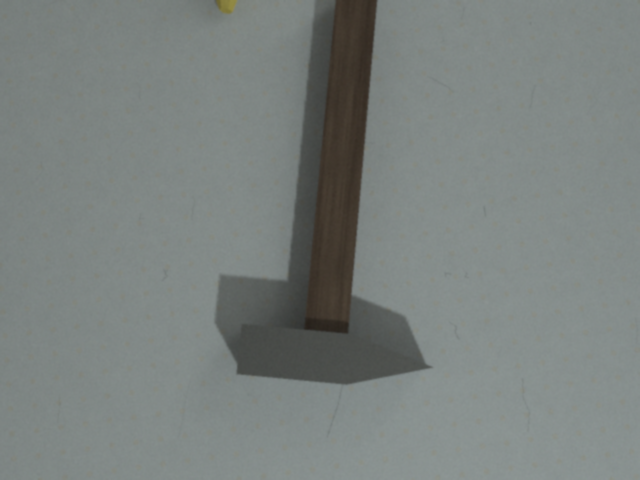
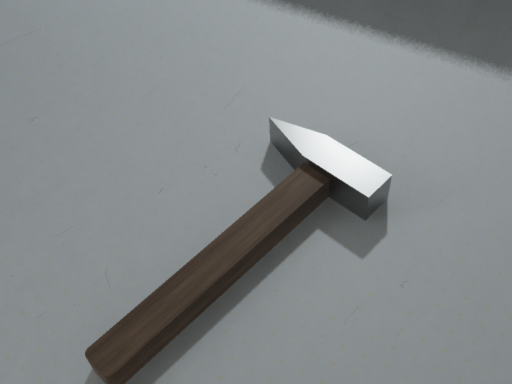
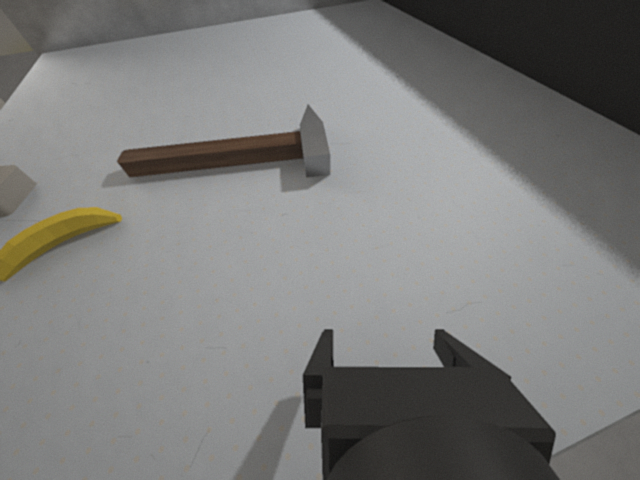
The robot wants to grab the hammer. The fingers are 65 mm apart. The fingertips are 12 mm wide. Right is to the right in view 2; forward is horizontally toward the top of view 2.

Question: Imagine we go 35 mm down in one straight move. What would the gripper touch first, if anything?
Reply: The table
